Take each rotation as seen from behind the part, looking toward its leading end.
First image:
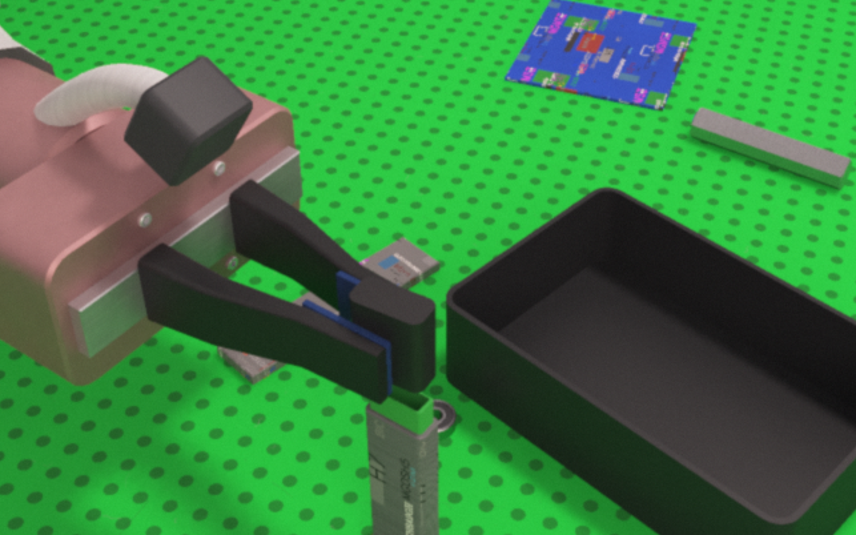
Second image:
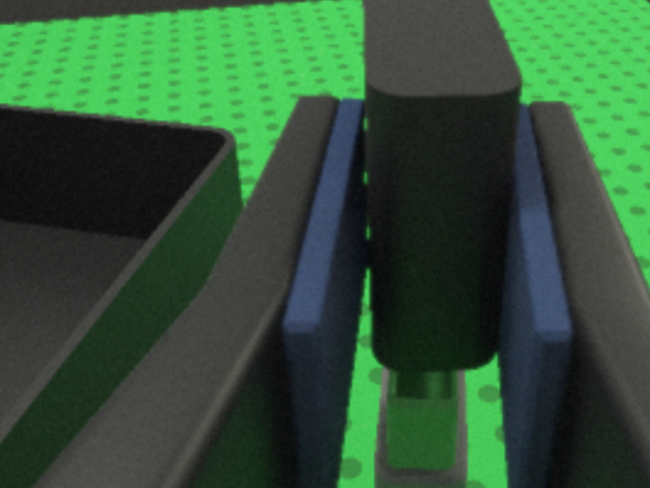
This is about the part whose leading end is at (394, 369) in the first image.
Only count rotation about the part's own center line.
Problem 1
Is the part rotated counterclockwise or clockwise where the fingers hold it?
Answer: Counterclockwise
